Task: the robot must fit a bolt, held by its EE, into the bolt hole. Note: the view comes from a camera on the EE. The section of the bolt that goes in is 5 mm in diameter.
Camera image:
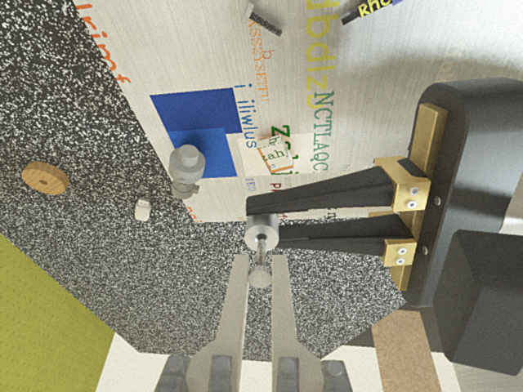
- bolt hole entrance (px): (261,238)
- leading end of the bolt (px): (261,242)
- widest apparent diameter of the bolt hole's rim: 10 px
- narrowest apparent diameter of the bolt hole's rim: 8 px
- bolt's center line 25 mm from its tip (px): (260,275)
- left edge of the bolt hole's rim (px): (256,238)
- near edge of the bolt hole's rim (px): (261,234)
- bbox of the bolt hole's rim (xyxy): [256, 234, 266, 242]
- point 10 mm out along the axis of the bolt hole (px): (260,250)
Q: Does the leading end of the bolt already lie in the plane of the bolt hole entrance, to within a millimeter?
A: no
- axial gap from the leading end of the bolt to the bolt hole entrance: 0.0035 m
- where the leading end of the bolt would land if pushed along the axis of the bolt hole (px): (262,238)
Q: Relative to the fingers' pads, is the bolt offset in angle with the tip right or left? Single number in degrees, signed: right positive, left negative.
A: 0
